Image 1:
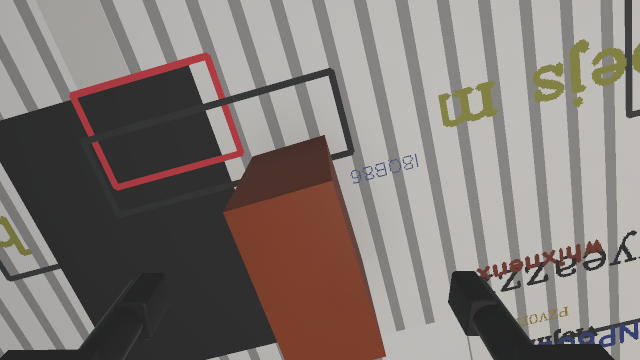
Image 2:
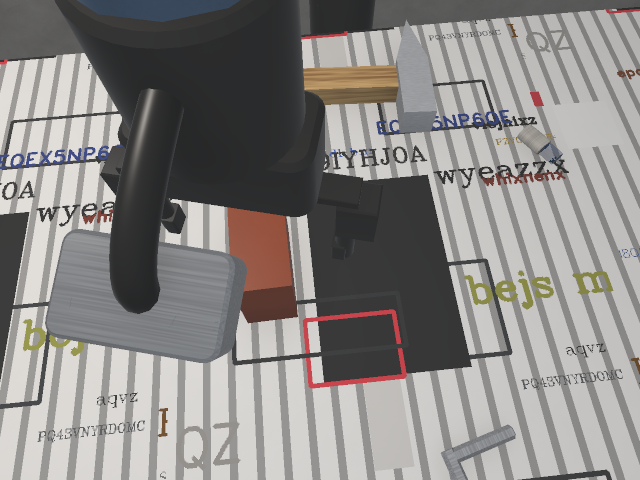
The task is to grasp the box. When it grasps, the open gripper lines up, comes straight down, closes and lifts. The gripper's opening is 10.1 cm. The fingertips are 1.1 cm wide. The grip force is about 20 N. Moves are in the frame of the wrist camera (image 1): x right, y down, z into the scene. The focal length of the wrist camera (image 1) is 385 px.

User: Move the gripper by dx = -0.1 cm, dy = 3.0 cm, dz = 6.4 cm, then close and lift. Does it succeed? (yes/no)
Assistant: no
